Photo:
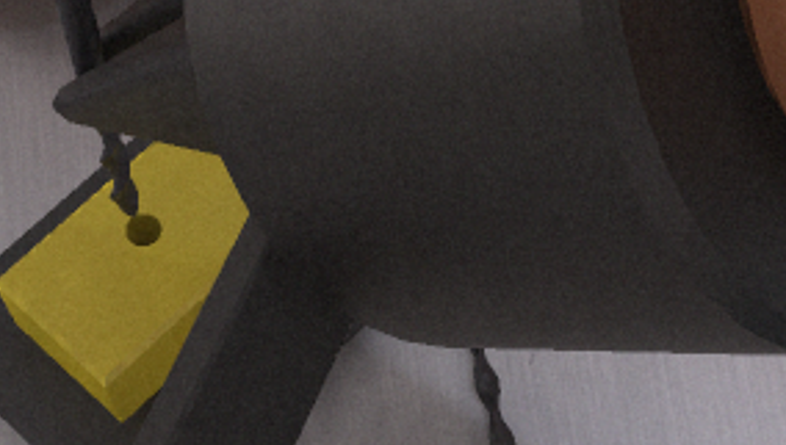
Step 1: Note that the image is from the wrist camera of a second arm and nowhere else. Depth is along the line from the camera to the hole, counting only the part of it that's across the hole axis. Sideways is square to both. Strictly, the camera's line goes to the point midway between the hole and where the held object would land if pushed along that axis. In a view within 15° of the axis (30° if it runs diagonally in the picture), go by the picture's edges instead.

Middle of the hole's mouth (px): (143, 229)
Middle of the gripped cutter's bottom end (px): (126, 206)
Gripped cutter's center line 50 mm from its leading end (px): (76, 14)
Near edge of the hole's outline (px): (148, 245)
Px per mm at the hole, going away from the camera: 5.9
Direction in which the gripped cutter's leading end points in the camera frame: [-0.06, 0.35, 0.93]
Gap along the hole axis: 8.0 mm
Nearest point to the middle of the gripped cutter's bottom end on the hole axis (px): (135, 206)
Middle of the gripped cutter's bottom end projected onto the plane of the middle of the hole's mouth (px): (134, 230)
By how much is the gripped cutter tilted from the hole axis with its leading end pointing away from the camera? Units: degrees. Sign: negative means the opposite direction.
-1
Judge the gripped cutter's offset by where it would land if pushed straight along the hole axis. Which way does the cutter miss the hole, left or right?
left
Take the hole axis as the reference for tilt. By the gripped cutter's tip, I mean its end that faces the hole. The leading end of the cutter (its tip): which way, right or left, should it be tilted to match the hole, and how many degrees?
Right, 2°
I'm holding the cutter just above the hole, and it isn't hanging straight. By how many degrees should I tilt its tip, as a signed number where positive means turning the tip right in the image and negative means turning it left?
2°
